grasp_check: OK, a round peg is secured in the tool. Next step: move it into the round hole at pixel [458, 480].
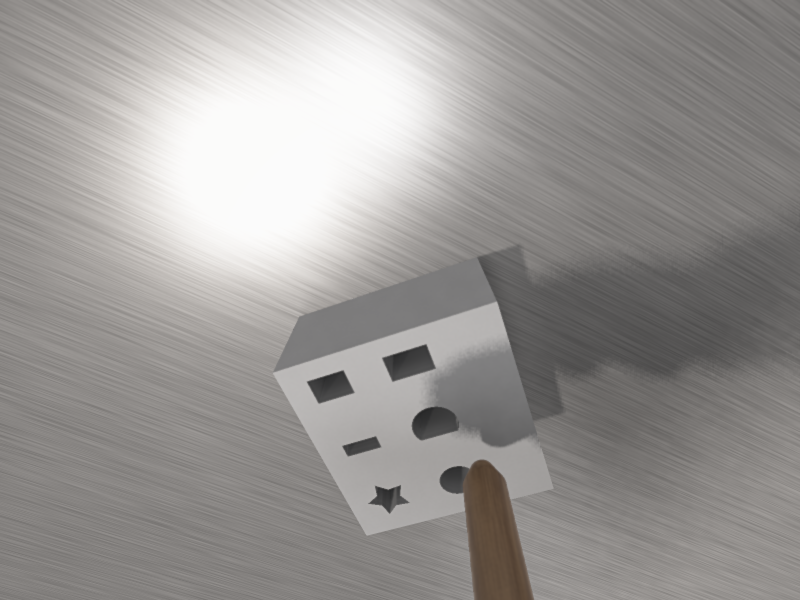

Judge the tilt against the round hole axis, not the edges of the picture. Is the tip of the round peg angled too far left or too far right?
Too far right
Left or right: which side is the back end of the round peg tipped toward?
Left
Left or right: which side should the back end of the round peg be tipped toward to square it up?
Right
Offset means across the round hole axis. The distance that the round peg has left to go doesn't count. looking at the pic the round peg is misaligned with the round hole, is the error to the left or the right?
to the right
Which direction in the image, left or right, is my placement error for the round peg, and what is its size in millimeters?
Right, 6.9 mm
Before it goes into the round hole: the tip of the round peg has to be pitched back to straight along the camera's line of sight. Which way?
Toward the lens
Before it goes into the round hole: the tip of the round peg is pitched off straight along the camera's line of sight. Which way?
Away from the lens
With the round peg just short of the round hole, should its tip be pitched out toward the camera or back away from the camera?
Out toward the camera
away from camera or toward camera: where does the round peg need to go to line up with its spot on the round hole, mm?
away from camera, 14.5 mm
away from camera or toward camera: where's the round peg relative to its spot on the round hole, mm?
toward camera, 14.5 mm
